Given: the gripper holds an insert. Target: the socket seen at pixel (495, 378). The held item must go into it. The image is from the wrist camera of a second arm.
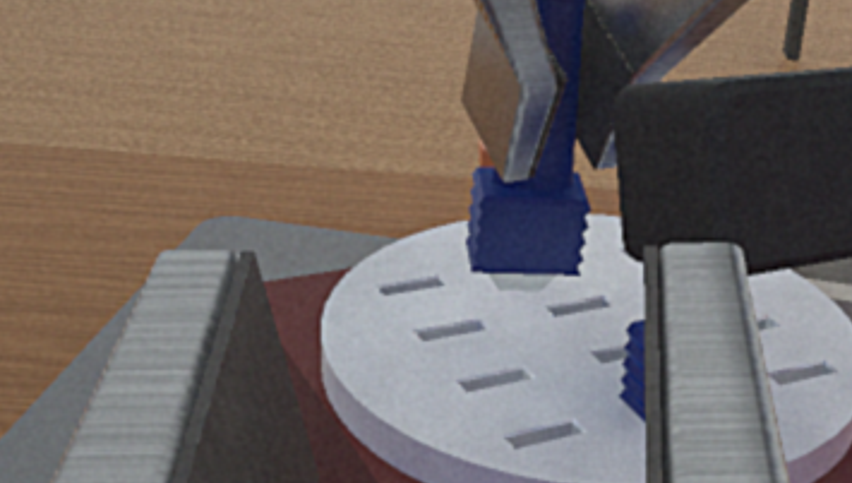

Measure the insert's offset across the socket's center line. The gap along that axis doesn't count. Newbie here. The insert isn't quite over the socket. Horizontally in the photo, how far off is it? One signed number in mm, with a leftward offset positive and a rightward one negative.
-3.8 mm
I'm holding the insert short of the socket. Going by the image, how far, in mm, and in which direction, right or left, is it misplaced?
3.8 mm, right
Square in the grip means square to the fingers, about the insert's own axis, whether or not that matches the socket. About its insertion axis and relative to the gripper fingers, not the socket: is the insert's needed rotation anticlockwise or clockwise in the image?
anticlockwise
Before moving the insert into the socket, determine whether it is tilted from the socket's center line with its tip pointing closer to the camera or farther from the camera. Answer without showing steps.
Farther
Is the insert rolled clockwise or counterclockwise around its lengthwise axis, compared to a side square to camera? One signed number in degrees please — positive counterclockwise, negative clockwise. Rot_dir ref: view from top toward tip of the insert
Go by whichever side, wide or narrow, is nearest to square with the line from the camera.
11
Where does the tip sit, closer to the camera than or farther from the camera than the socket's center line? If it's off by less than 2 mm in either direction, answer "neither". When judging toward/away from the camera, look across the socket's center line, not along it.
Farther
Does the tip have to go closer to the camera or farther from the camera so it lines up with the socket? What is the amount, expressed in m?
Closer, 0.0163 m
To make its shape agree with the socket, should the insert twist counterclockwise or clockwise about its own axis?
Counterclockwise
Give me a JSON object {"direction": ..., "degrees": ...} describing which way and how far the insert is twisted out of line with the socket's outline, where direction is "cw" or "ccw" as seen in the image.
{"direction": "cw", "degrees": 19}
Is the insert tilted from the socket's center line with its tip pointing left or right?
Left
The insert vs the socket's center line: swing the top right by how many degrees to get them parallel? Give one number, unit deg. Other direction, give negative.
-3
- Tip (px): [519, 288]
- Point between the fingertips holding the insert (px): [540, 132]
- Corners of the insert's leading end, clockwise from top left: [497, 284], [538, 285], [540, 291], [499, 290]
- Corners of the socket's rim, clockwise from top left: [458, 380], [523, 367], [532, 376], [466, 390]
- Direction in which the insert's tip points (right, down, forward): [-0.18, 0.81, 0.57]
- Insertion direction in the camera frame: [-0.12, 0.86, 0.50]
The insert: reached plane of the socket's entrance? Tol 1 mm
No
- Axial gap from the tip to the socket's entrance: 0.0136 m
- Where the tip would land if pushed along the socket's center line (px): [515, 341]
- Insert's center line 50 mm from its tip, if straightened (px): [533, 67]
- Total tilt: 6°
